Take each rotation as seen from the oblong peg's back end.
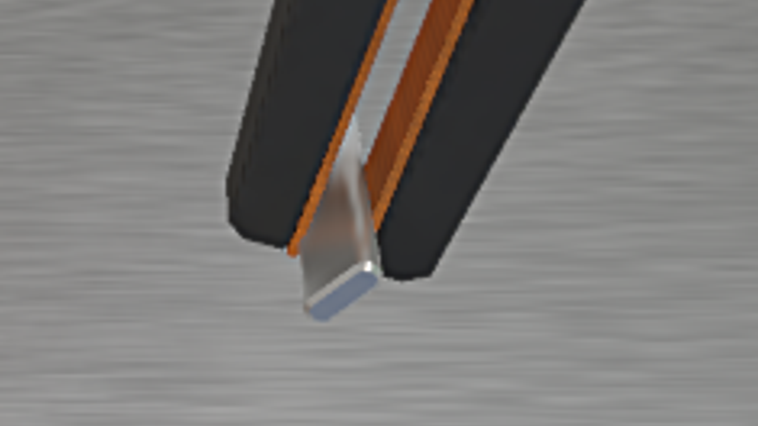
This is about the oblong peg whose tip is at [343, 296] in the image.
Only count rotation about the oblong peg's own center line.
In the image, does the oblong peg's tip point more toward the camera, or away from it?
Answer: toward
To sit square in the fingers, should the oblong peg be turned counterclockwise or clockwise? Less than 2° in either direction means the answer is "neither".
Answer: clockwise
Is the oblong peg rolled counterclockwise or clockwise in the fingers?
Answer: counterclockwise
